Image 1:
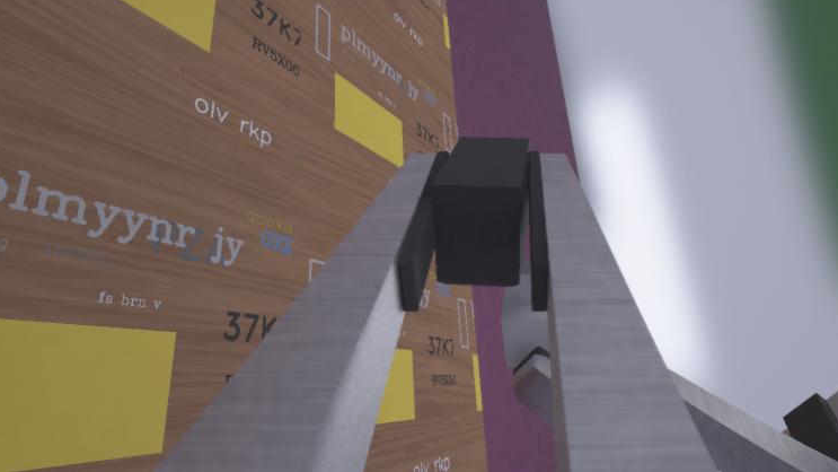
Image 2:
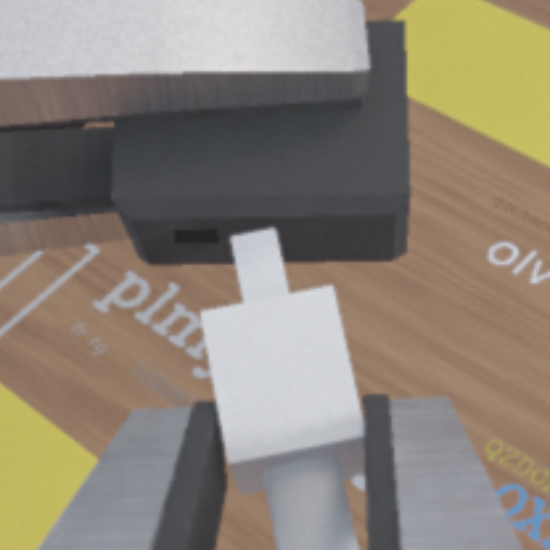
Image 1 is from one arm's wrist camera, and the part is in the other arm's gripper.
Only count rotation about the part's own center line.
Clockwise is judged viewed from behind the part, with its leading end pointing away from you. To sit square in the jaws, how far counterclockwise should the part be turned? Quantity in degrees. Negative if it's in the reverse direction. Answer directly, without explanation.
0
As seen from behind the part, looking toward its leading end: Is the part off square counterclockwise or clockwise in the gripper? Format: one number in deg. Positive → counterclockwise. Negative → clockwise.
0
